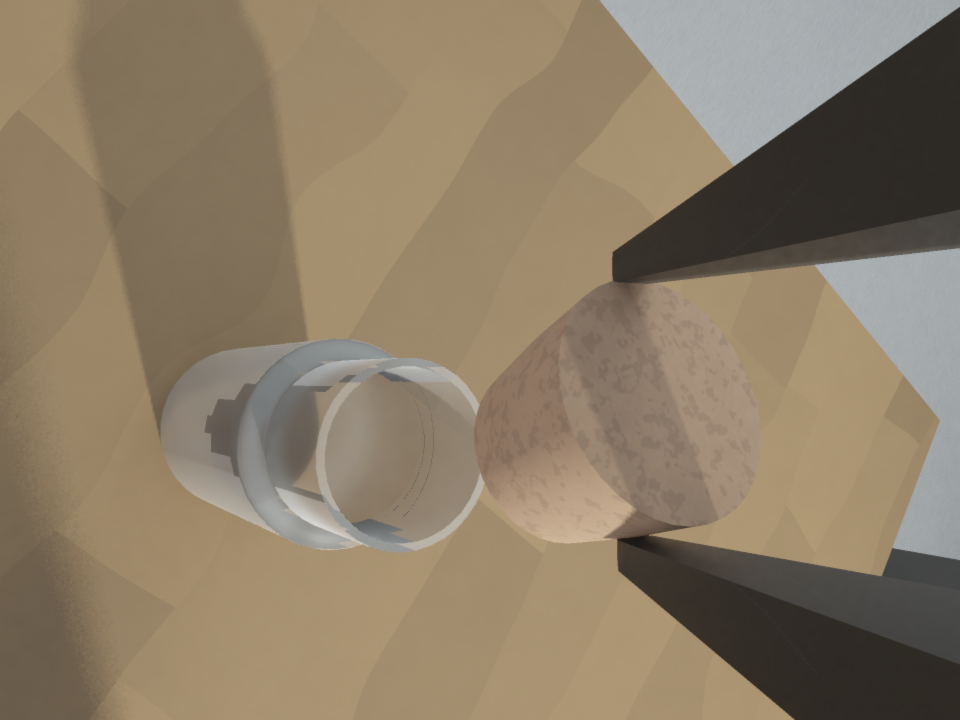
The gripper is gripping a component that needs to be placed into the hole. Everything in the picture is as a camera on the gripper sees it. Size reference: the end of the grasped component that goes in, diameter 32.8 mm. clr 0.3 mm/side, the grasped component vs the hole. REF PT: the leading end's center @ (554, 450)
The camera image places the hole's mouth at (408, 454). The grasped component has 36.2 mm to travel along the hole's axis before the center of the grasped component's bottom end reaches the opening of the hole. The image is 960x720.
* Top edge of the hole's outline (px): (420, 367)

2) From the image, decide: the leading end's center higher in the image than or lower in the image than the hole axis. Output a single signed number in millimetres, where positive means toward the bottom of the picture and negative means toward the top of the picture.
-4

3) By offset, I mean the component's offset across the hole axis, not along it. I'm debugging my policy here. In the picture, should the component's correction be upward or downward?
Downward
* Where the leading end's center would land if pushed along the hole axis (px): (442, 437)

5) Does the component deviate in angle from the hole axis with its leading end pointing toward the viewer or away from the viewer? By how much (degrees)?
4° away

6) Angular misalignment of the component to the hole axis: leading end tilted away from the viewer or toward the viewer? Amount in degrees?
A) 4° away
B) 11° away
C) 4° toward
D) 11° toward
A

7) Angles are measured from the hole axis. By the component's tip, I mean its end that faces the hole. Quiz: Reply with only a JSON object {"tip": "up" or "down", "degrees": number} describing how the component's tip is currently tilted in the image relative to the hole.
{"tip": "down", "degrees": 19}

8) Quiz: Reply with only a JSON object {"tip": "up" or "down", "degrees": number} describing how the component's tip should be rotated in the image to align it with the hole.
{"tip": "up", "degrees": 19}
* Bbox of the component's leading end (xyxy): [474, 364, 627, 543]
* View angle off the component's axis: 38°
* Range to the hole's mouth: 16.2 cm
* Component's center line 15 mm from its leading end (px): (612, 422)

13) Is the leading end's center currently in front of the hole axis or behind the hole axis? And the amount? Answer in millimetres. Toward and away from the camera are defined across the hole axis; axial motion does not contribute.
7 mm behind
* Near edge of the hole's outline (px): (326, 443)
